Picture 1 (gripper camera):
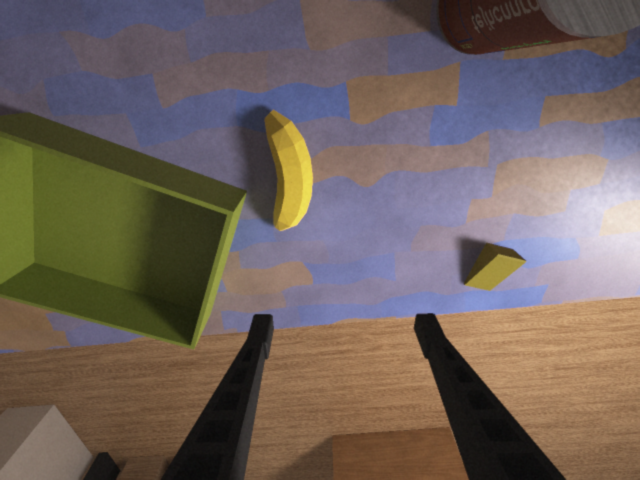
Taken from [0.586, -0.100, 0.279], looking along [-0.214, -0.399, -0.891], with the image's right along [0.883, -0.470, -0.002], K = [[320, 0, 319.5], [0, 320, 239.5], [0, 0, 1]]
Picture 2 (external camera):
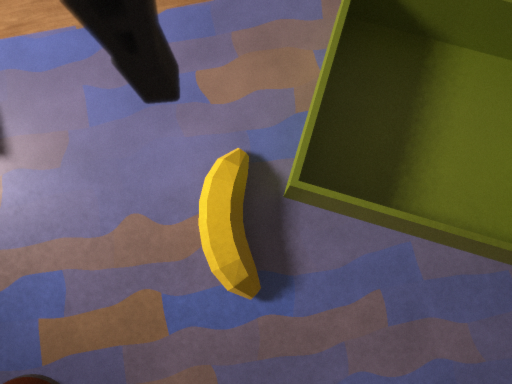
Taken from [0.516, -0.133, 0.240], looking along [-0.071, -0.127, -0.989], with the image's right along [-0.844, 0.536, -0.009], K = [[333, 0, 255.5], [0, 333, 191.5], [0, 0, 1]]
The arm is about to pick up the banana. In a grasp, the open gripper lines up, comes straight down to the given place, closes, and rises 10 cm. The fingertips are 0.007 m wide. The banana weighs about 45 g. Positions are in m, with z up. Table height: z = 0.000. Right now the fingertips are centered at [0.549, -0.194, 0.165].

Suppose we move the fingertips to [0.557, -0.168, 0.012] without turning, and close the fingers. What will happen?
A finger hits the banana on the way in.

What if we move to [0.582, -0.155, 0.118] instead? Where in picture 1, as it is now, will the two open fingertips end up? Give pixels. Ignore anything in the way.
[300, 185] and [424, 185]

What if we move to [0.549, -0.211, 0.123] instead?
[297, 294] and [406, 293]

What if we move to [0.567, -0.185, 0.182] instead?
[295, 317] and [461, 316]

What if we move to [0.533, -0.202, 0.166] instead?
[254, 346] and [390, 346]

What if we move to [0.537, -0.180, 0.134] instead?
[249, 272] and [370, 271]

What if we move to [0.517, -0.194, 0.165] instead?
[217, 345] and [352, 345]

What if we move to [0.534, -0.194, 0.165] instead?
[247, 333] and [385, 332]

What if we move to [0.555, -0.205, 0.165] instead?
[297, 333] and [435, 332]
